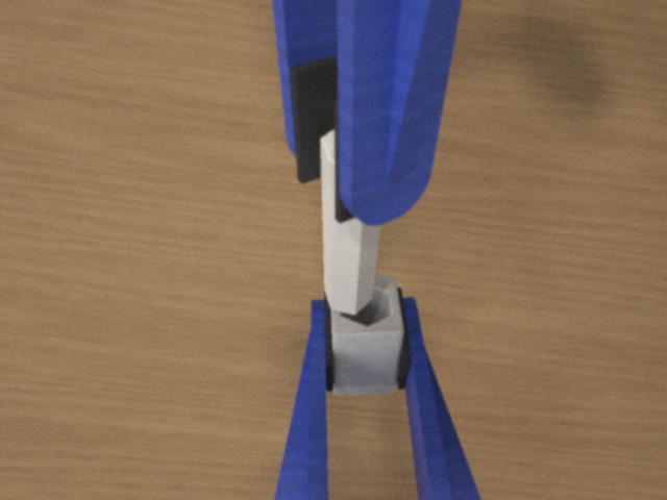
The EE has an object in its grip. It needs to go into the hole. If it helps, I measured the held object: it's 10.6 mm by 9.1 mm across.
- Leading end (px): [347, 295]
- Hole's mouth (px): [365, 303]
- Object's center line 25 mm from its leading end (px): [351, 222]
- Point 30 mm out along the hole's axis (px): [371, 193]
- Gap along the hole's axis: 2.6 mm
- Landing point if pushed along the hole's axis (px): [347, 303]
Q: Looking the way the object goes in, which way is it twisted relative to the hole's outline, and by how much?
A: Counterclockwise, 14°
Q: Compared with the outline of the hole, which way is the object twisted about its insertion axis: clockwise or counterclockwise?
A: It's twisted counterclockwise.
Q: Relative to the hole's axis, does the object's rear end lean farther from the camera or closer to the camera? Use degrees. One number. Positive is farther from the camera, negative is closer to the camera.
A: -11
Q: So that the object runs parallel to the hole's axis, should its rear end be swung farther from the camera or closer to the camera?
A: Farther
